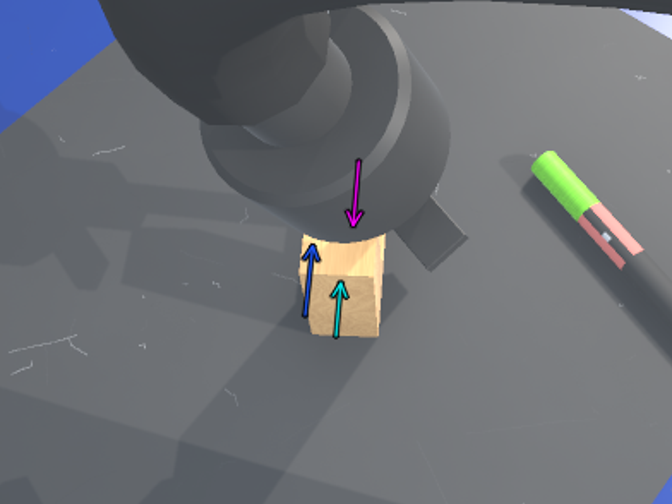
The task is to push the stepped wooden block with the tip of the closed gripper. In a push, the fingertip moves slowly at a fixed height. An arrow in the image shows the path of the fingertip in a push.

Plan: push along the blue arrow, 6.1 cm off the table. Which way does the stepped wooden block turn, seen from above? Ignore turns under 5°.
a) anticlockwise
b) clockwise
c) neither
b
